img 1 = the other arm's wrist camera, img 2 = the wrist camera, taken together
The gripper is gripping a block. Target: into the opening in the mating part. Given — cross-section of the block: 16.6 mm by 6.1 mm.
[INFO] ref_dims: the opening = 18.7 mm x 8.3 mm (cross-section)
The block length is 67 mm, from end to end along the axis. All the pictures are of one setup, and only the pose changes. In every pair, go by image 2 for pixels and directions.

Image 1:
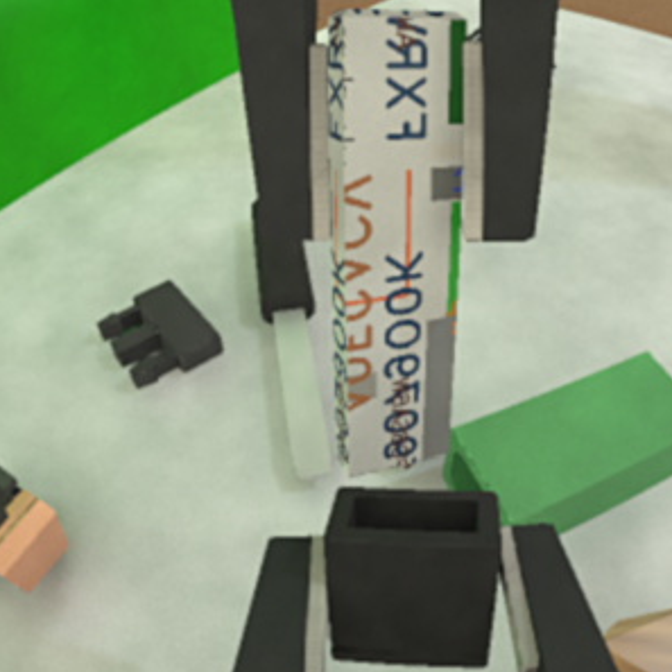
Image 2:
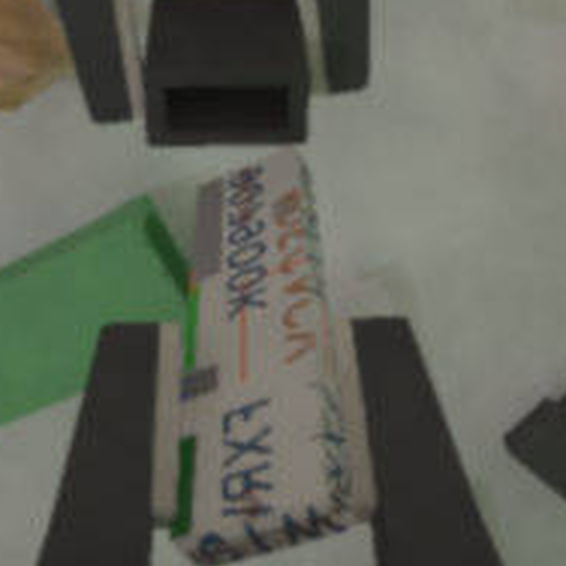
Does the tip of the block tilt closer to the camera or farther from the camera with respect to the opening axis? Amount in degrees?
6° farther
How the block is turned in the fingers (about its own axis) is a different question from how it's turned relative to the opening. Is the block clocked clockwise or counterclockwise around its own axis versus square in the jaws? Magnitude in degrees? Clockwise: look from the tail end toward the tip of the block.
27° counterclockwise
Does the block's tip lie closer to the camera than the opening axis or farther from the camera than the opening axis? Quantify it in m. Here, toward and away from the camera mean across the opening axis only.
0.0109 m farther
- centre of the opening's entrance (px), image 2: (226, 109)
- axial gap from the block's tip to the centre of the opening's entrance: 0.0029 m

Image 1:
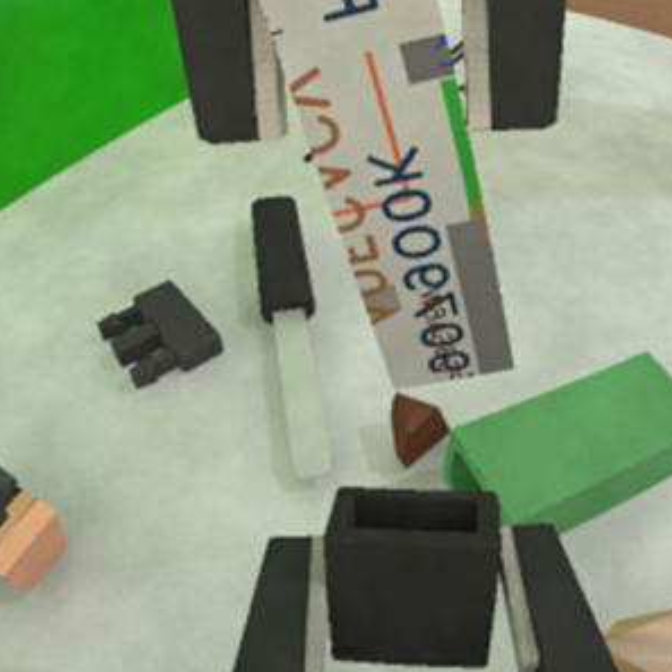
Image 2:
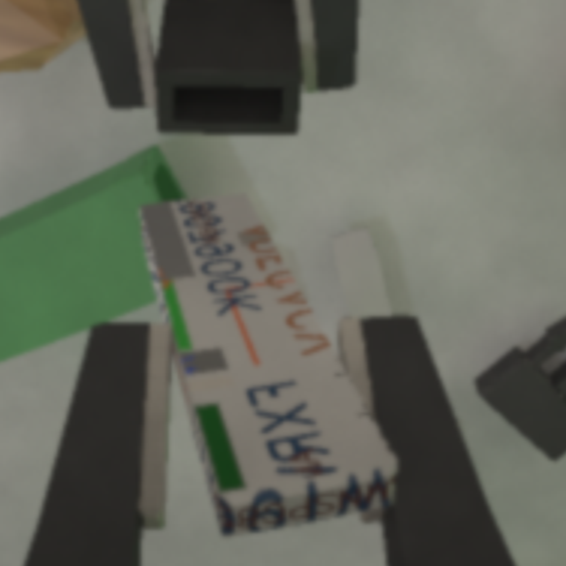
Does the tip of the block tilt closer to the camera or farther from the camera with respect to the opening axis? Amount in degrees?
22° farther
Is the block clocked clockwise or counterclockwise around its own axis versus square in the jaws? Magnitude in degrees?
2° counterclockwise
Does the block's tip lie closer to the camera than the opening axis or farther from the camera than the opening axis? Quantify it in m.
0.0048 m farther
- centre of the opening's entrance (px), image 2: (227, 105)
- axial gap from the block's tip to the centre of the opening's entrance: 0.0213 m
